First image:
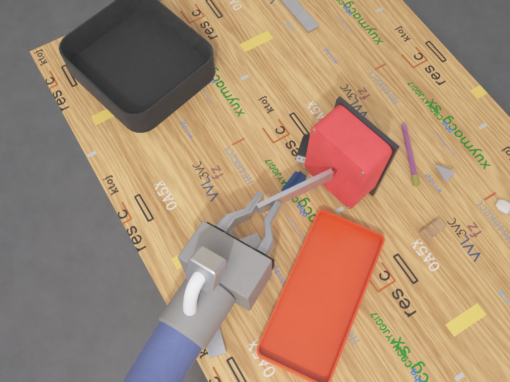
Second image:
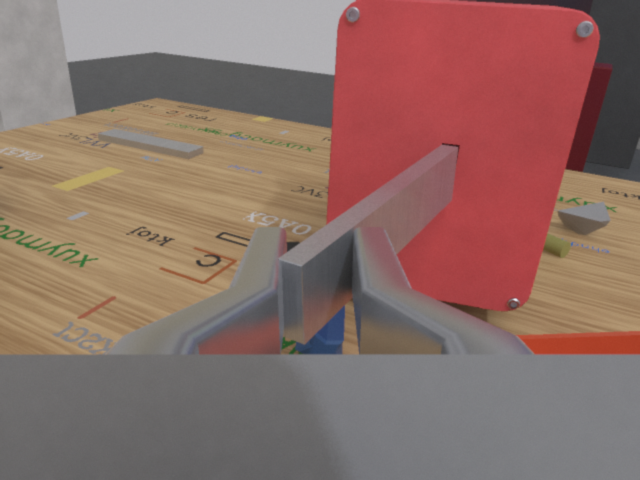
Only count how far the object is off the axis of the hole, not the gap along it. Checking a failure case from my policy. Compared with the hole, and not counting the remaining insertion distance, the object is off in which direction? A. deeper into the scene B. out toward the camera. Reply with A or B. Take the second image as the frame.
B

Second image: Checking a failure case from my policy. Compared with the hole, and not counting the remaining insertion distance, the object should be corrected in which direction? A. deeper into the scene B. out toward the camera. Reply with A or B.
A

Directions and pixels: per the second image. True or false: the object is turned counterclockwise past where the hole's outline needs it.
True

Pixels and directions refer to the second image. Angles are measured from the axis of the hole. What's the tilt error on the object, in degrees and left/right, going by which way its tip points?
16° right

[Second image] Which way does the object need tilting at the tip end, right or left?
Left
